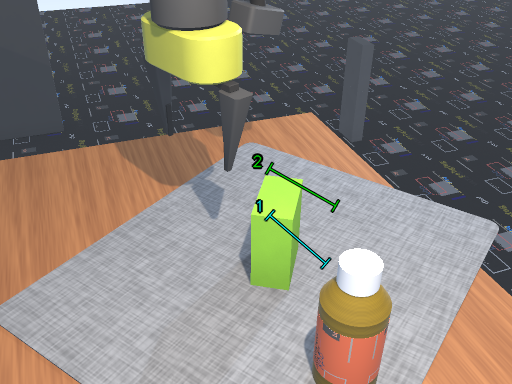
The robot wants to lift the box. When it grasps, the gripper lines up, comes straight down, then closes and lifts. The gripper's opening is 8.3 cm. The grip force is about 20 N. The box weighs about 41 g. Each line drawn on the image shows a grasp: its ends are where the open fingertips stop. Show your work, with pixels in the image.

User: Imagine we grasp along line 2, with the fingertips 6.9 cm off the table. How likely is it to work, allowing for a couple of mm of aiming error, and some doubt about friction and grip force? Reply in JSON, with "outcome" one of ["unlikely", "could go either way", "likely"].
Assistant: Open fingertips: (269, 168) and (335, 205)
Way in: clear.
The fingers overlap it by 0.7 cm from their tips.
They meet a corner or a slope.
That's too steep for friction to hold.
Answer: {"outcome": "unlikely"}
